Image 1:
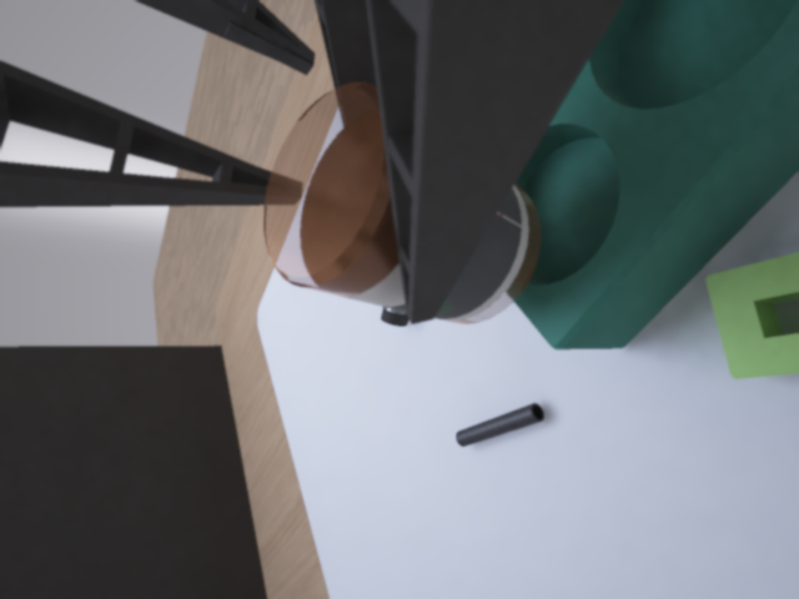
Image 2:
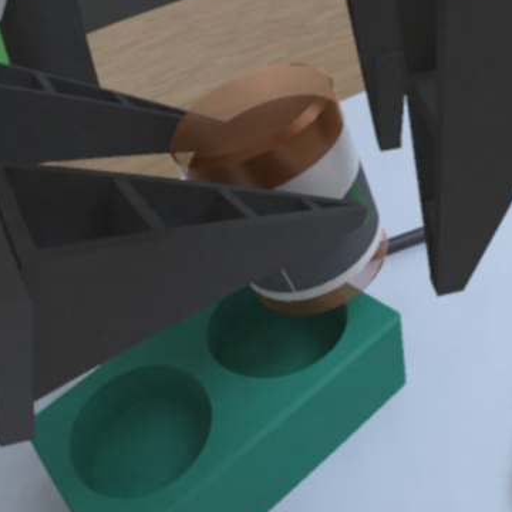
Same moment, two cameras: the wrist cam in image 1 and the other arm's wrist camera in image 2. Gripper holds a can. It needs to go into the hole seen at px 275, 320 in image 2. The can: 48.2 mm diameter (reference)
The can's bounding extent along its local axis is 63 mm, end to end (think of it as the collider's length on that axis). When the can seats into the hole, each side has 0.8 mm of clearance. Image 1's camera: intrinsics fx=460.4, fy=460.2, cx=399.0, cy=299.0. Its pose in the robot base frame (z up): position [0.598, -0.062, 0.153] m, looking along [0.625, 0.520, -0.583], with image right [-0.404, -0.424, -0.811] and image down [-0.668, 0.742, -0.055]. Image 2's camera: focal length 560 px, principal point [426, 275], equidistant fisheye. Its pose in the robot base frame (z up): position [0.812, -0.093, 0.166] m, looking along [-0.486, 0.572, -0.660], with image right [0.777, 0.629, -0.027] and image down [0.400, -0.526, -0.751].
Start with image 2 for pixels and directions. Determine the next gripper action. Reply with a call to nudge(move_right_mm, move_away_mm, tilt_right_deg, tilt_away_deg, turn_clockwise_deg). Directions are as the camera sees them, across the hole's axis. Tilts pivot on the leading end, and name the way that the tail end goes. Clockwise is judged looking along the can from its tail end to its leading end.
nudge(-19.5, -9.5, 12, 4, 0)
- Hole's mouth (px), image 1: [542, 205]
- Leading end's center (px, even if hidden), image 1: [474, 251]
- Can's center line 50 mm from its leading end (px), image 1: [359, 200]
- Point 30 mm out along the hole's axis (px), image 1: [473, 186]
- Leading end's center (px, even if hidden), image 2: [320, 261]
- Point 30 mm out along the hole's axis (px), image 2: [255, 251]
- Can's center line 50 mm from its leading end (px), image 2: [263, 143]
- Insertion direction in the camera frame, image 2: [0.03, 0.75, 0.66]
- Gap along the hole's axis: 13 mm
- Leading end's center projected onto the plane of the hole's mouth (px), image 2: [325, 289]
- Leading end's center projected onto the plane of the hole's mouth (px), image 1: [501, 256]
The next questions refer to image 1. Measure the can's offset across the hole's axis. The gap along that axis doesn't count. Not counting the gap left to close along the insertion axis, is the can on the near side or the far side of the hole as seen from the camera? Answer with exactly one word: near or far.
far
